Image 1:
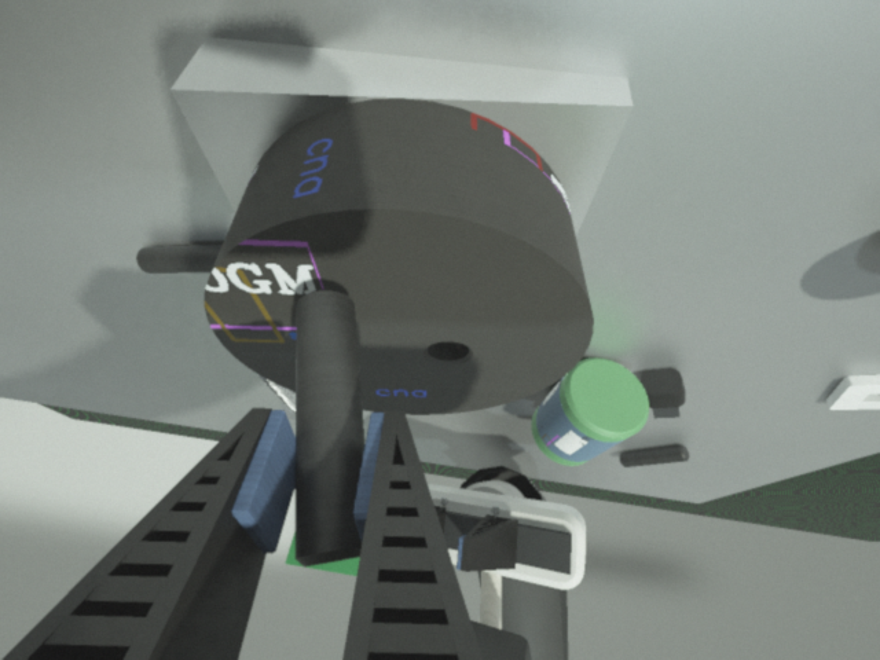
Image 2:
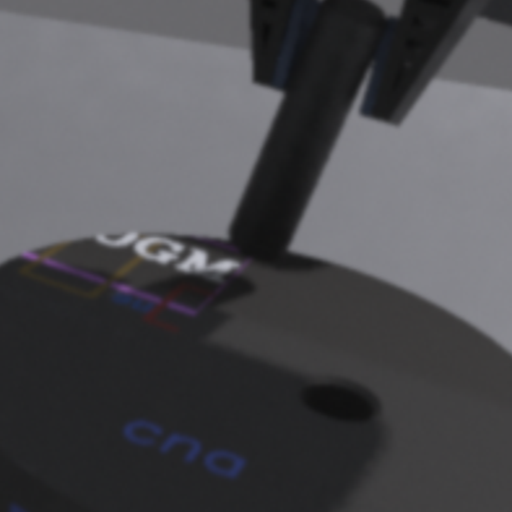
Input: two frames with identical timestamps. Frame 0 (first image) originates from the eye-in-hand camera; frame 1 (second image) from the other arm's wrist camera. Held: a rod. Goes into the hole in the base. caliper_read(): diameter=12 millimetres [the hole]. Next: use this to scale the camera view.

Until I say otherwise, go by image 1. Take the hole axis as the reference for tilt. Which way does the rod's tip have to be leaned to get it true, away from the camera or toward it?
Away
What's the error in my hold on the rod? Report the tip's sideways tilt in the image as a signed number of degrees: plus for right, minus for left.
-11°
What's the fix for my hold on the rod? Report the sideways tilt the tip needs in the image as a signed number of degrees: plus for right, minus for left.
11°
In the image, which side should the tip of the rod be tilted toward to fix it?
Right
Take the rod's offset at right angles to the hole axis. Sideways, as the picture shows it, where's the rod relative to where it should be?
Too far left
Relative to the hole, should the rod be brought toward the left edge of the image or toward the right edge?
It should be brought toward the right edge.
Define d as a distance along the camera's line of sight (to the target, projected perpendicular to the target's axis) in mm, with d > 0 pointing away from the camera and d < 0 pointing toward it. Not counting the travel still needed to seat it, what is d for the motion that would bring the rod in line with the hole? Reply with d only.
28.7
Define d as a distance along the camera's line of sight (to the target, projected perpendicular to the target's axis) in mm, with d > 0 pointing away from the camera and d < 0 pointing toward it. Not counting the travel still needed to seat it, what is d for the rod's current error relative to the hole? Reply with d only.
-28.7
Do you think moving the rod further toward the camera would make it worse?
Yes
